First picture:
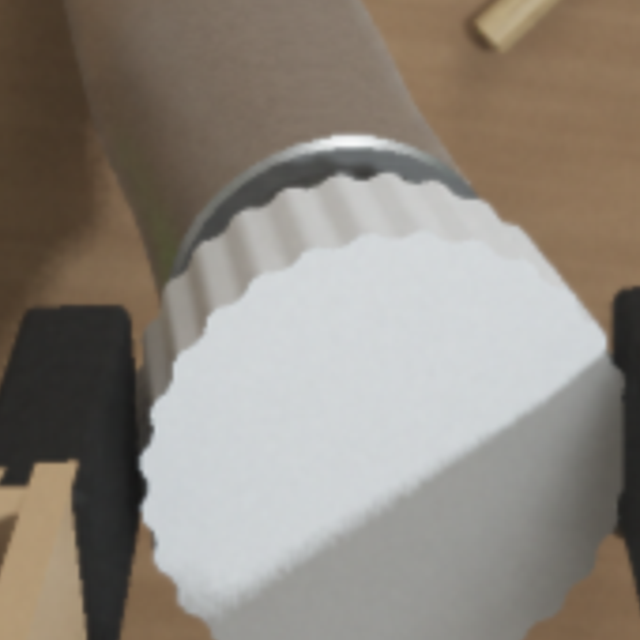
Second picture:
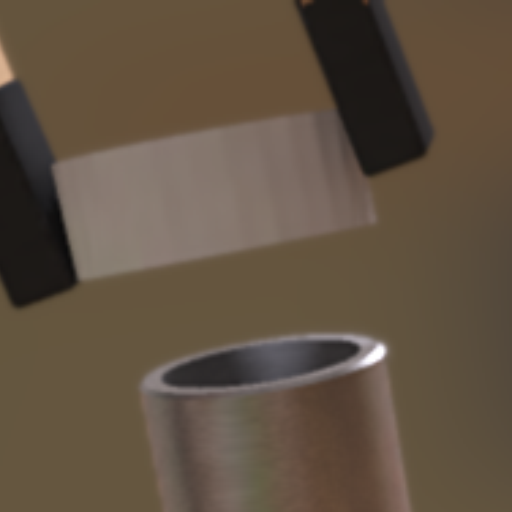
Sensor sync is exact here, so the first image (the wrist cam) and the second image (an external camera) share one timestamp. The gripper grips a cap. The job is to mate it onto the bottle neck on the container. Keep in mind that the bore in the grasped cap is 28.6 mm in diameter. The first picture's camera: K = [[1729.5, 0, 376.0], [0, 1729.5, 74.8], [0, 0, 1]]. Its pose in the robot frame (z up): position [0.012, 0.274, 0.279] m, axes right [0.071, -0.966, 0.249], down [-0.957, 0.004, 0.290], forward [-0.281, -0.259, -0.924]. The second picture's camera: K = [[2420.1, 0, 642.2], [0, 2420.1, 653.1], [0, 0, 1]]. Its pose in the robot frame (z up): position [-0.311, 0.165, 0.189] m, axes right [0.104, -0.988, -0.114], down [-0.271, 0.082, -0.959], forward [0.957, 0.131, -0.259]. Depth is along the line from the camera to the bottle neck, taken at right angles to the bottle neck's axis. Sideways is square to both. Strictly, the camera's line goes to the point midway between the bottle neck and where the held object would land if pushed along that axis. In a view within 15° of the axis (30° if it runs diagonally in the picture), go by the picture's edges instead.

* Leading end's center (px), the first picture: [360, 390]
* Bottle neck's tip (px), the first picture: [338, 298]
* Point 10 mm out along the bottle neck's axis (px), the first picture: [368, 361]
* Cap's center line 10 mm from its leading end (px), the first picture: [385, 451]
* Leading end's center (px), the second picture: [228, 251]
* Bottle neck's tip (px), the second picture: [261, 362]
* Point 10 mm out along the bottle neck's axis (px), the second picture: [245, 275]
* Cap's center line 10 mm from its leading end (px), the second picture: [208, 161]
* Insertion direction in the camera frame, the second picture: [0.12, 0.94, 0.33]
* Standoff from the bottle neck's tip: 13.0 mm
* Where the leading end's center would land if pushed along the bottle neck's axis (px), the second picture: [249, 365]
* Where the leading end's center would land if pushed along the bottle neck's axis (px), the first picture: [323, 305]
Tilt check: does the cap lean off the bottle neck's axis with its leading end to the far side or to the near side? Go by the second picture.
Near side
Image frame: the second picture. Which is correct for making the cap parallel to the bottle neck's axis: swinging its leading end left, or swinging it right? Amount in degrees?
2 degrees left
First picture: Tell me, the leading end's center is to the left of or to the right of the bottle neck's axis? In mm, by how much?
1.4 mm left
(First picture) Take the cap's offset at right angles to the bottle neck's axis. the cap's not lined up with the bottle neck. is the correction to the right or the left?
to the right
